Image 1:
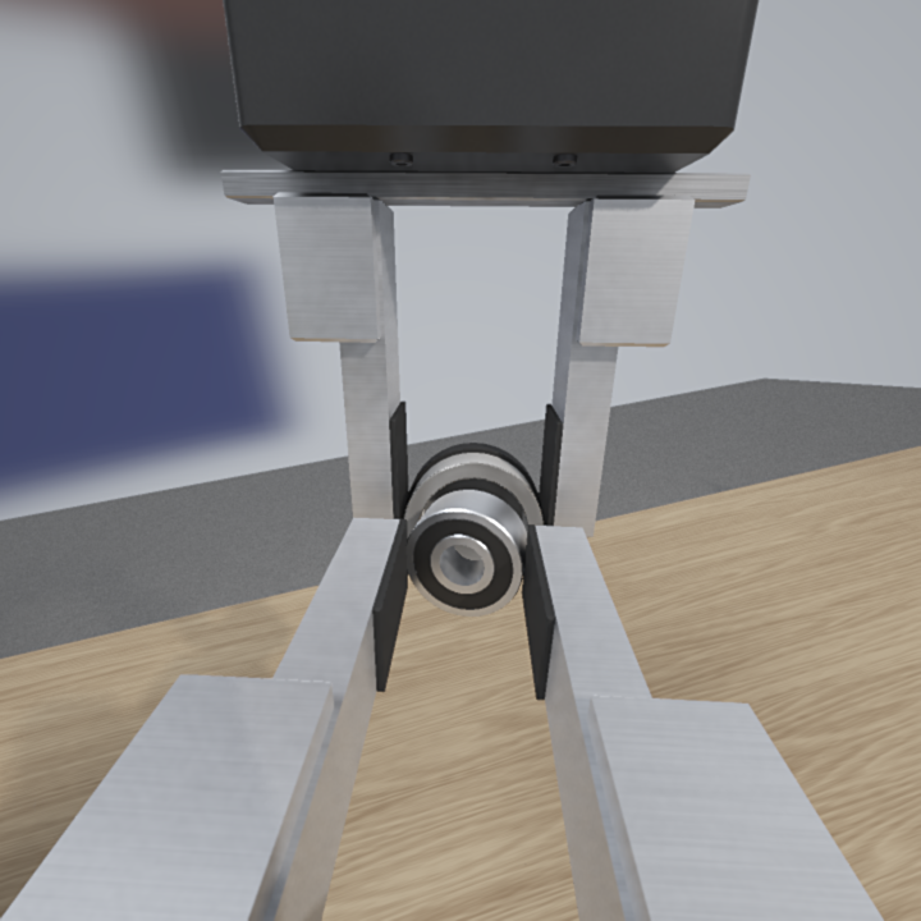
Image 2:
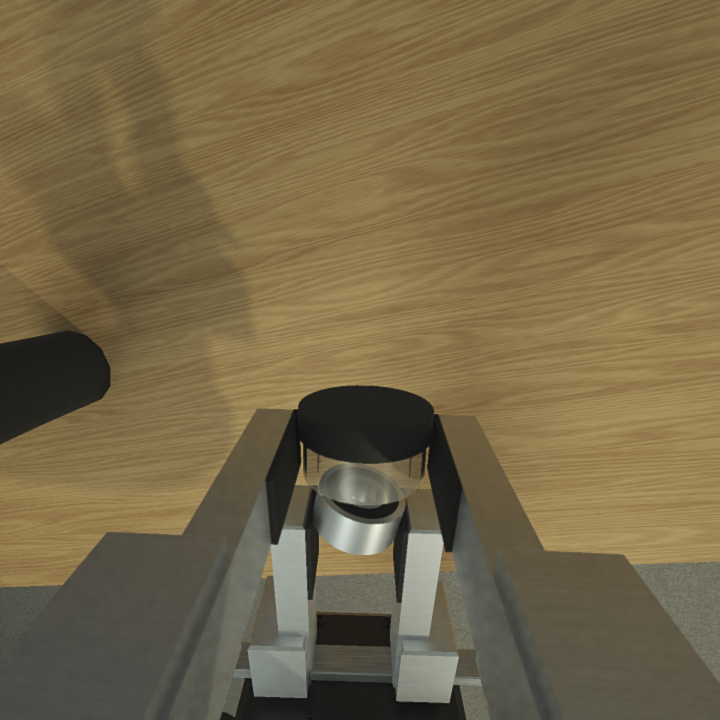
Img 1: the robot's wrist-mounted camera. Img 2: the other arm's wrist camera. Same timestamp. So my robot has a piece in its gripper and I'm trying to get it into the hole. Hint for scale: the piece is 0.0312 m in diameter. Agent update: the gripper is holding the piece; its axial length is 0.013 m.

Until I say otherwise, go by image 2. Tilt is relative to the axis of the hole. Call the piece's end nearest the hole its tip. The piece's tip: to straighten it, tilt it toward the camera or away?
Away, by 6°.

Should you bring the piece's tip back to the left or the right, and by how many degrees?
The left, 12°

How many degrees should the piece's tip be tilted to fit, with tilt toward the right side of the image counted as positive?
-12°

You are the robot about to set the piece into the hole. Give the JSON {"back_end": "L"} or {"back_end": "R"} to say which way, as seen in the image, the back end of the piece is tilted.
{"back_end": "L"}
